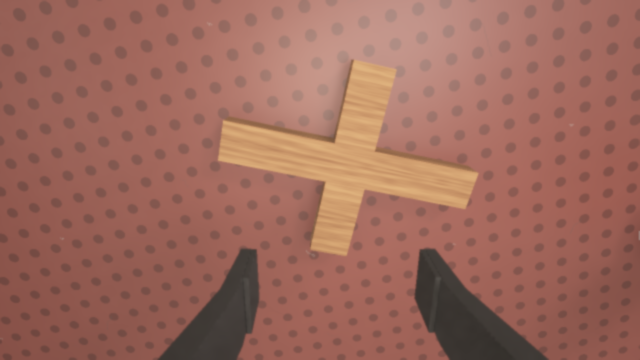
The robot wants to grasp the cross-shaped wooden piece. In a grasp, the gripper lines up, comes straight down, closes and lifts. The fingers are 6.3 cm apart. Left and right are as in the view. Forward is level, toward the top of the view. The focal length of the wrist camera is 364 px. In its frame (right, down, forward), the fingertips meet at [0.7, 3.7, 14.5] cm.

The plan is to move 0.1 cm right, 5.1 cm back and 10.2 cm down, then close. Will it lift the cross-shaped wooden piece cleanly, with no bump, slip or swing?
Yes.

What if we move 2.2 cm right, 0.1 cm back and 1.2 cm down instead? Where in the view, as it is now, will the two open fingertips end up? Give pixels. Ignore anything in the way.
[314, 260] and [460, 259]

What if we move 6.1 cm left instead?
[102, 275] and [263, 275]

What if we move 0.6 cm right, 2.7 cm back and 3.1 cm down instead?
[282, 285] and [407, 284]
